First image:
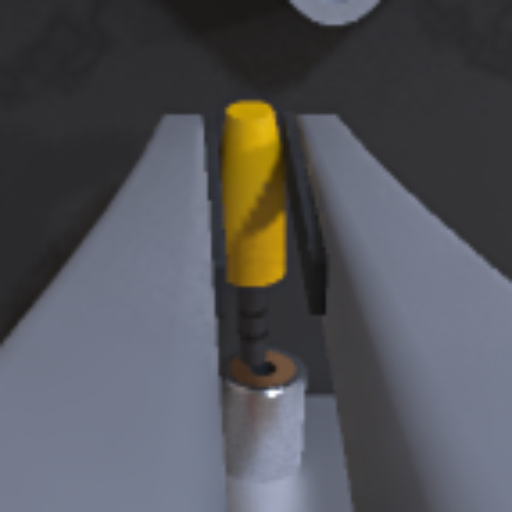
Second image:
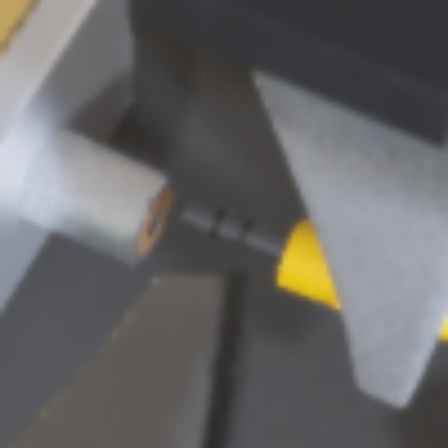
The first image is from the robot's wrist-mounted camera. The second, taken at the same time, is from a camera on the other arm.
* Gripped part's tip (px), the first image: (253, 361)
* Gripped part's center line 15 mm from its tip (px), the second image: (300, 255)
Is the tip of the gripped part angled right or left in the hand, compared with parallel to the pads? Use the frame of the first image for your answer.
Right
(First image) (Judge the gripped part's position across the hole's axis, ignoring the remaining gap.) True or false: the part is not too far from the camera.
True
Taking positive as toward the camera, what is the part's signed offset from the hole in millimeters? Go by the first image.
+3 mm
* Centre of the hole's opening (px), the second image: (154, 221)
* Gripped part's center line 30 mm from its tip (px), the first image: (250, 154)
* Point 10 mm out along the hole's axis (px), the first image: (265, 304)
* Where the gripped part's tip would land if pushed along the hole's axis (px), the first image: (252, 380)
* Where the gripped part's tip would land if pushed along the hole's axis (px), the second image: (160, 200)
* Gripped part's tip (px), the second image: (182, 210)
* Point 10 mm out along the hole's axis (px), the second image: (230, 255)
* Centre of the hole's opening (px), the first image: (262, 368)
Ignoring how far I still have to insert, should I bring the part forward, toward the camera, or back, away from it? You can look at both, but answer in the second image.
I should bring it back.
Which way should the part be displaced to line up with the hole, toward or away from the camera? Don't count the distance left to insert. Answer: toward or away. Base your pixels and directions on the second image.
away
